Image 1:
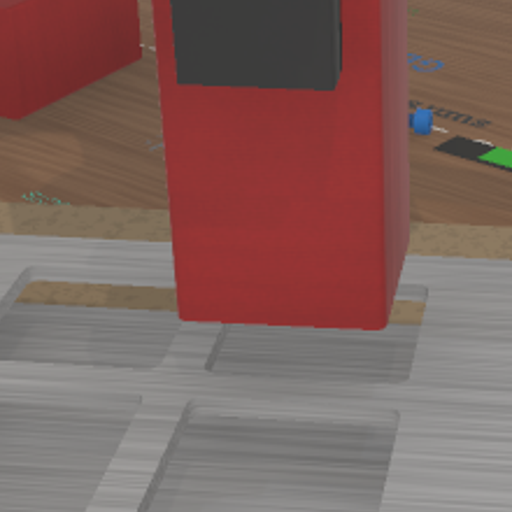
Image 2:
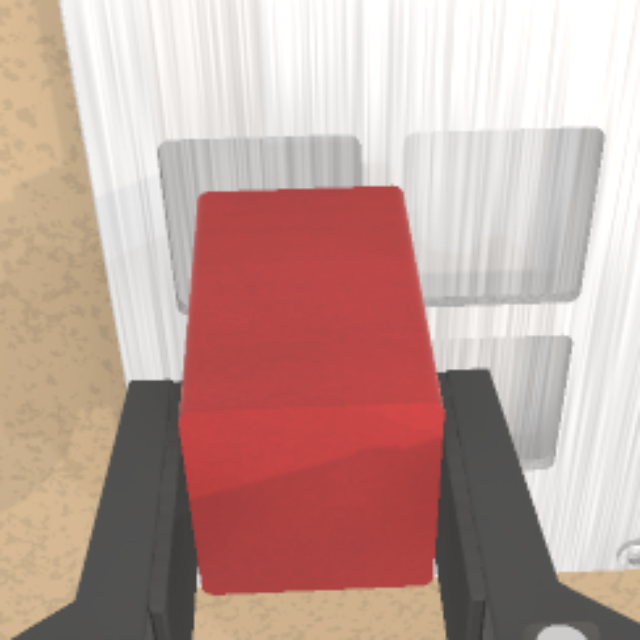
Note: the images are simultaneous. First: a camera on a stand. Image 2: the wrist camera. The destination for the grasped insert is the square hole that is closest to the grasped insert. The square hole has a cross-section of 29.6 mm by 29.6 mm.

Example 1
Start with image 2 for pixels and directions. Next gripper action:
Shift the grasped insert 5.8 mm left and 1.7 mm to the near side. Then push it straight in.
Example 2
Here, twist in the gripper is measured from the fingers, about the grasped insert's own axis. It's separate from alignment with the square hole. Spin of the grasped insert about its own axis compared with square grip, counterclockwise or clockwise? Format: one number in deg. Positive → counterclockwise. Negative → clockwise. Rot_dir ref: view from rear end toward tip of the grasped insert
0
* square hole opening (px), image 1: (321, 326)
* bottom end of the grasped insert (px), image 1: (299, 275)
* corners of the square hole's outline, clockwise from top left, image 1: (246, 275), (430, 285), (407, 384), (201, 372)
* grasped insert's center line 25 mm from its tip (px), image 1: (292, 114)
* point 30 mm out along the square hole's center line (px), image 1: (316, 142)
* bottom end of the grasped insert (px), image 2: (303, 279)
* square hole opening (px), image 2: (264, 230)
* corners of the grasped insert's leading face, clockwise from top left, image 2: (196, 192), (404, 185), (399, 356), (214, 364)
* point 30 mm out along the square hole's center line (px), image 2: (263, 341)
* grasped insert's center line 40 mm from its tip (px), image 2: (312, 454)
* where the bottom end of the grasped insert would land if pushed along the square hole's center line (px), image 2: (302, 240)
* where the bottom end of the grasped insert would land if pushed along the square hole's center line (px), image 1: (302, 345)
